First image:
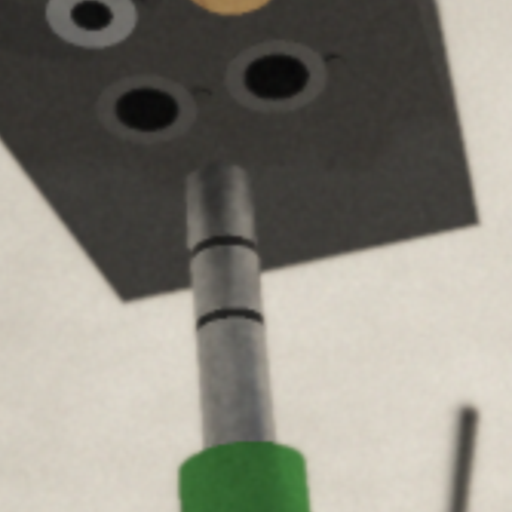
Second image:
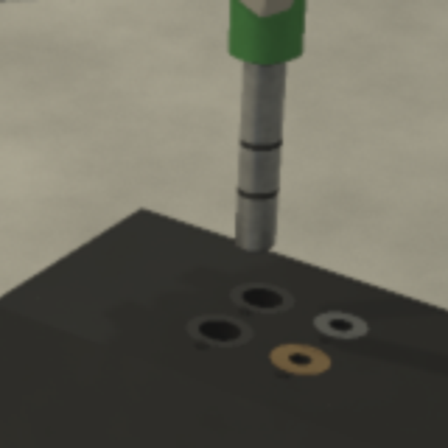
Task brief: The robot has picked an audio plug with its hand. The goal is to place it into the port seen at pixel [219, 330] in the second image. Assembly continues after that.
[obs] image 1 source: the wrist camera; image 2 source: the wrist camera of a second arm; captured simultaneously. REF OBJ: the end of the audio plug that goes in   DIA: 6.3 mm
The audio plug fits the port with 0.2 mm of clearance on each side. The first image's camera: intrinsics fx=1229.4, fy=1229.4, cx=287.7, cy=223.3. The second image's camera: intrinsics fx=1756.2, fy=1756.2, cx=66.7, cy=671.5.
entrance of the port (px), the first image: (276,77)
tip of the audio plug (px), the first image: (217,175)
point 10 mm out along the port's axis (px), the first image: (281,151)
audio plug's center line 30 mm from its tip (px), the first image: (241,467)
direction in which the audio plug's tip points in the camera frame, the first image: [-0.10, -0.83, 0.54]
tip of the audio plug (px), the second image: (254,248)
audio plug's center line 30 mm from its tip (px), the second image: (265,51)
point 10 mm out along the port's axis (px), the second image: (227,271)
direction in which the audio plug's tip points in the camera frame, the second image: [0.01, 0.79, 0.61]
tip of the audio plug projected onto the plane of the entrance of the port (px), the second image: (244,318)
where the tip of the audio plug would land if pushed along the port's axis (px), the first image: (214,85)
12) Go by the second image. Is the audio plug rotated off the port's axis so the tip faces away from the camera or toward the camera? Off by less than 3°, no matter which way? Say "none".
none
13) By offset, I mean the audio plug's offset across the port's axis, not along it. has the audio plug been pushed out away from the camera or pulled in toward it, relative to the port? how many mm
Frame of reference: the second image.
pushed out away from the camera, 5.2 mm
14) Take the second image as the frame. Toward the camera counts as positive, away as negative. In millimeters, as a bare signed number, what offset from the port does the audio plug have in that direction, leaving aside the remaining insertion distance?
-5.2
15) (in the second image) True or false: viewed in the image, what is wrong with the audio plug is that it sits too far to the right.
True
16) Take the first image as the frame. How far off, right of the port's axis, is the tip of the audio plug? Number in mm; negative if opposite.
-6.3
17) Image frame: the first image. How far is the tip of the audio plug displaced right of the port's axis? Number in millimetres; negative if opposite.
-6.3
